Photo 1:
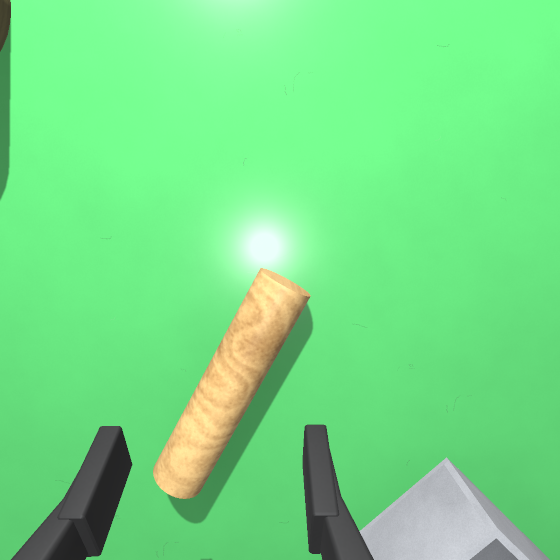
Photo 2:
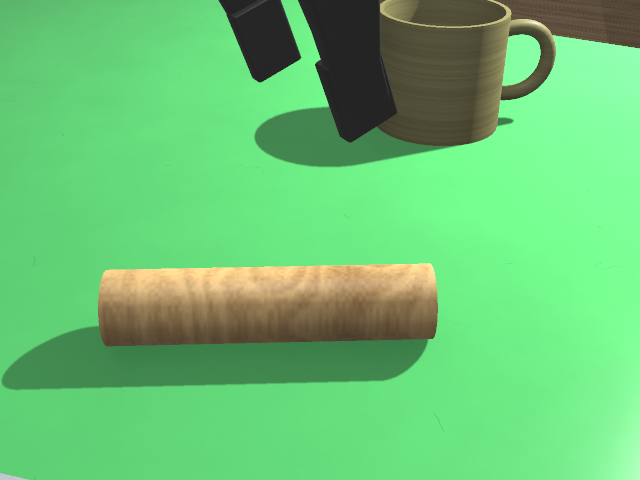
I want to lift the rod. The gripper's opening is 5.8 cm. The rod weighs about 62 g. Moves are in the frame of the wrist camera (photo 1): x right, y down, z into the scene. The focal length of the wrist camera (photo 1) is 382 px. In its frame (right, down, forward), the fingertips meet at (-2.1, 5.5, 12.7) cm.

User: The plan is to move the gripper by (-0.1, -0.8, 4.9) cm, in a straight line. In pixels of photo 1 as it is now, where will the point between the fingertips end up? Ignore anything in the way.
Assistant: (231, 380)

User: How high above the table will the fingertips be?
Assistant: 5.6 cm

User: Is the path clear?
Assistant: Yes.

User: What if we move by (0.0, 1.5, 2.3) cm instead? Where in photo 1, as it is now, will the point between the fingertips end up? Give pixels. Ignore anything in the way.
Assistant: (225, 456)

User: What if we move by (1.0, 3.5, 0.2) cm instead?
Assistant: (247, 546)

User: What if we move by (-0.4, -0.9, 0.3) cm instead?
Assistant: (206, 415)

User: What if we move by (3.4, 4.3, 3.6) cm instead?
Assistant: (310, 509)
